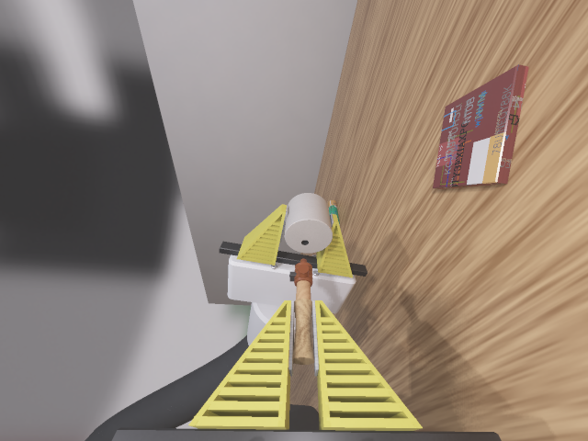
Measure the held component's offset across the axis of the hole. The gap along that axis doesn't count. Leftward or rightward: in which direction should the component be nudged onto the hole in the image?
Rightward

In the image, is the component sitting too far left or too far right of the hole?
Left
